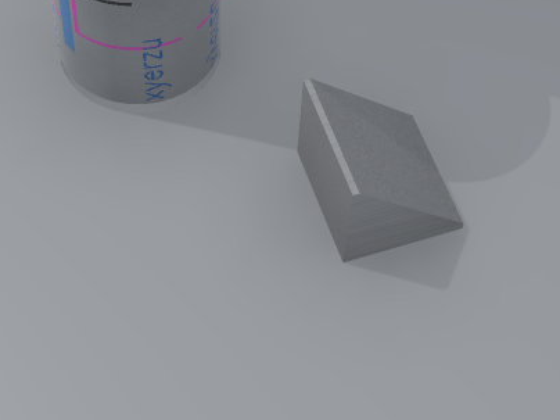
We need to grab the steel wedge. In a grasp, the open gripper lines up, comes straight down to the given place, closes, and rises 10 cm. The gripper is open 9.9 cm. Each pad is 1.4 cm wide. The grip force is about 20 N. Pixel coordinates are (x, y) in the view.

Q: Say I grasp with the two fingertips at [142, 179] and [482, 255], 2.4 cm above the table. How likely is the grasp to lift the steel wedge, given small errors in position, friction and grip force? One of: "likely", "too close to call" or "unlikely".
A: unlikely
